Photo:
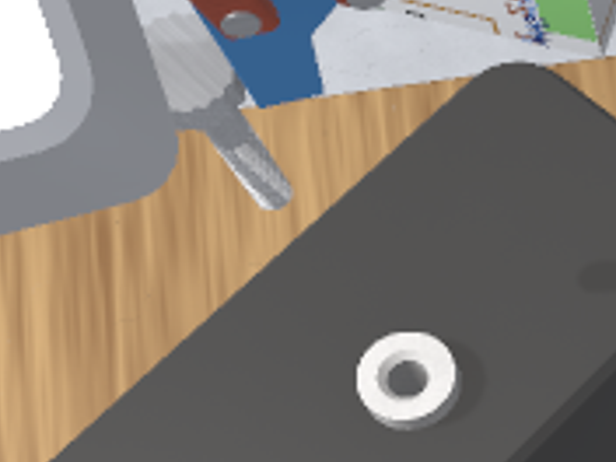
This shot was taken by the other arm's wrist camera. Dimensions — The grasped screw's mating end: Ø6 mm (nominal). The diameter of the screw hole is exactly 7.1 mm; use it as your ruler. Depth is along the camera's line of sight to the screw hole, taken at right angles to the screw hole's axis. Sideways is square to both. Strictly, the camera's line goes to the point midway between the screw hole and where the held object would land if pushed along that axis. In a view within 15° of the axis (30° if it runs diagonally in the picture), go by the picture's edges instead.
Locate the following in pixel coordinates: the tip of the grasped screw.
(273,193)
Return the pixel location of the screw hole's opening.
(405,375)
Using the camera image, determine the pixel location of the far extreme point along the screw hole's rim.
(396,359)
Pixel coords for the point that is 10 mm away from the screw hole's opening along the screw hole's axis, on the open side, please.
(389,348)
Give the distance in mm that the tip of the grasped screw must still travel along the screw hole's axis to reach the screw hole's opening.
33.4 mm
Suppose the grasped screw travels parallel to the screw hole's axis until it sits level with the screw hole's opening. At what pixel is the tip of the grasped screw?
(340,300)
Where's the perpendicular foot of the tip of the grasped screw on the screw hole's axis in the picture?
(345,276)
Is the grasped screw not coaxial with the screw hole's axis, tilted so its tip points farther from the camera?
Yes
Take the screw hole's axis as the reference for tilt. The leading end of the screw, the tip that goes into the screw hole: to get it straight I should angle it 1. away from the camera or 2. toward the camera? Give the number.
2
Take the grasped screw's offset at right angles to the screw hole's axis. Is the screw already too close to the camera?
No
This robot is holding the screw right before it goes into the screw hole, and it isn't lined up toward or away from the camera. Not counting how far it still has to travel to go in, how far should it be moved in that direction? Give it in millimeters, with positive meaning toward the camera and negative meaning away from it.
+18.6 mm
